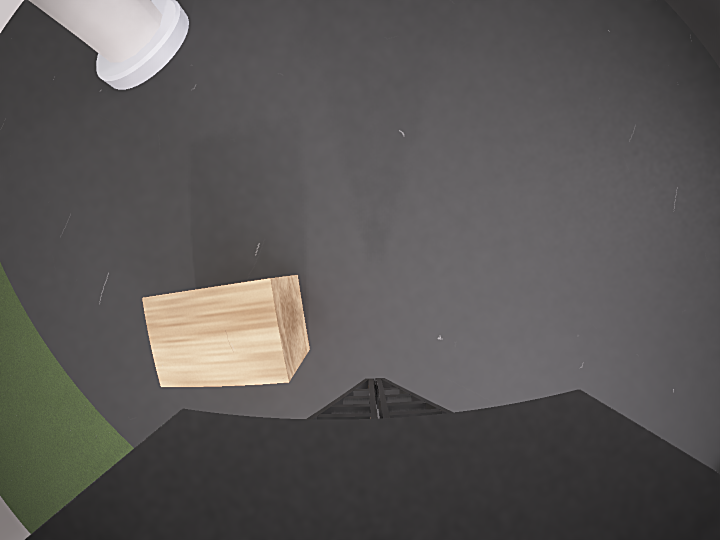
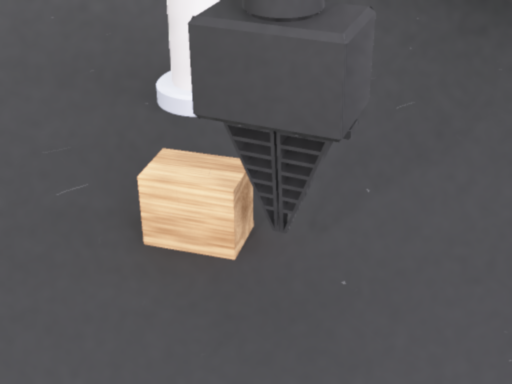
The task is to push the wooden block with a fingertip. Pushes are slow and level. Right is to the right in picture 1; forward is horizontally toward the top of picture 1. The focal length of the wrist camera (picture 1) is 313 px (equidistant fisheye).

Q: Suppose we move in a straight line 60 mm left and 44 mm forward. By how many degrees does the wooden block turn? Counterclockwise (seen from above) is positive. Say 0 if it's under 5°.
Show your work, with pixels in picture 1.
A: The push goes from (374, 384) to (246, 290).
In picture 1, it goes mostly left.
The center of mass is at (231, 327). Projected to the push's height, it's at (222, 331).
The push's line passes above the center of mass.
Pushing left, above the center of mass, turns it counterclockwise.
Answer: 25

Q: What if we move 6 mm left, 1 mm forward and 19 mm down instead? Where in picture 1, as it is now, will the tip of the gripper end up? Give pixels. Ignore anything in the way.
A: (361, 370)

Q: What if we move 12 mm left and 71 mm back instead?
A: (349, 497)

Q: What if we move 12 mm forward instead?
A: (375, 359)

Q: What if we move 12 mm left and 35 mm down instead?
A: (351, 362)

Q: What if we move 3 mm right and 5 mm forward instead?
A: (381, 374)

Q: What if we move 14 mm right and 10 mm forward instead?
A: (405, 363)

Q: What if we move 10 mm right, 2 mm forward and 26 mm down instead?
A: (390, 364)
